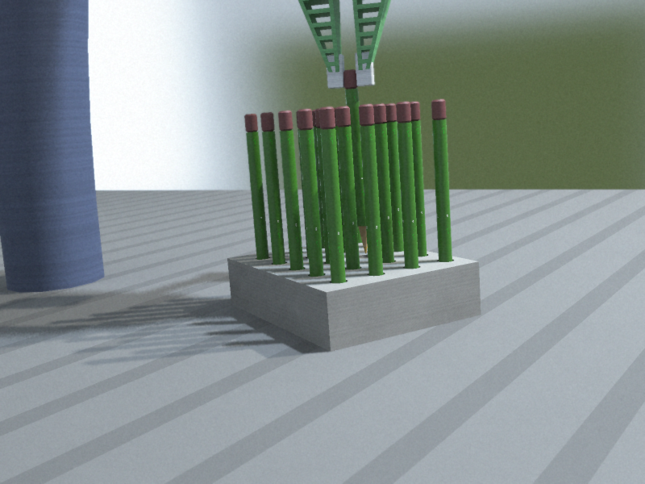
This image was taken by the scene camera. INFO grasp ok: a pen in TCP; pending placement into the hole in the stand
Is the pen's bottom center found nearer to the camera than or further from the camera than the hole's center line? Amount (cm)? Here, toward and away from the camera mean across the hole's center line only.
Can't tell exactly from this view: probably between 0.80 cm nearer and 0.60 cm further. I'd look again from closer, or from another side.
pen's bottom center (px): (365, 253)
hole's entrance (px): (365, 256)
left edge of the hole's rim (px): (357, 256)
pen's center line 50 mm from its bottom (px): (358, 173)
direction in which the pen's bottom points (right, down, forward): [0.10, 0.98, 0.18]
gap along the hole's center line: 0.11 cm
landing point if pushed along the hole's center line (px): (366, 255)
